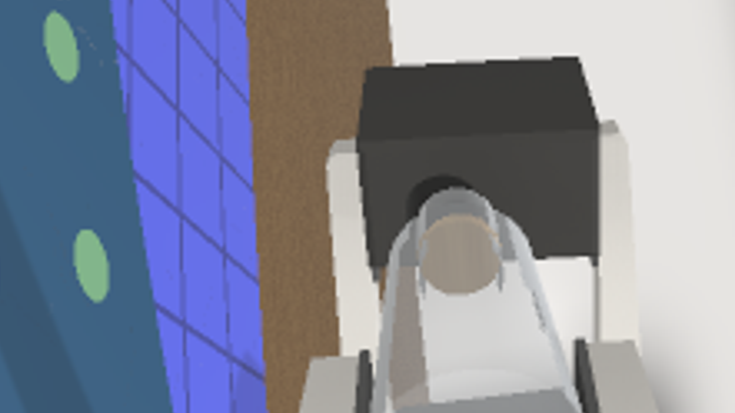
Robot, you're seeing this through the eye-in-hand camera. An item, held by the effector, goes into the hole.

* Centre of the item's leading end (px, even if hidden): (456, 222)
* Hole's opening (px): (443, 209)
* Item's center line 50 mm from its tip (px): (473, 397)
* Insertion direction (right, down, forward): [-0.03, -0.53, 0.85]
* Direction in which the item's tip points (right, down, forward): [-0.05, -0.48, 0.88]
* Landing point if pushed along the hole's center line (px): (455, 203)

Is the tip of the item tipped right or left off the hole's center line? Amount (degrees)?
Left, 1 deg

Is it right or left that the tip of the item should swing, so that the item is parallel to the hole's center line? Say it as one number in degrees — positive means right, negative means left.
+1

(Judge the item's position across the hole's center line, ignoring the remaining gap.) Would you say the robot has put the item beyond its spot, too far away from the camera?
No

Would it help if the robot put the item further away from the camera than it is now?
Yes

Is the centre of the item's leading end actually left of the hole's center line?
No

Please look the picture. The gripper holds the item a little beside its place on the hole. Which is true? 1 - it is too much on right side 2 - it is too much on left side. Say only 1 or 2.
1

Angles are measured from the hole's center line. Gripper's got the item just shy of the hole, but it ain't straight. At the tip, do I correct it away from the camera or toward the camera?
Toward
